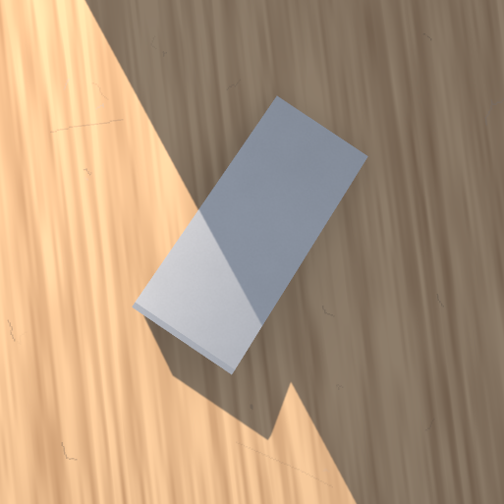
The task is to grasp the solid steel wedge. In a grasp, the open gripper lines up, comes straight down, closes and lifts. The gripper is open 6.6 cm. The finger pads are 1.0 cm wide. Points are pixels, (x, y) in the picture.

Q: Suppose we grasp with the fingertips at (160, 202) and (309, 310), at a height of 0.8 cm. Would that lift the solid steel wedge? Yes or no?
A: Yes
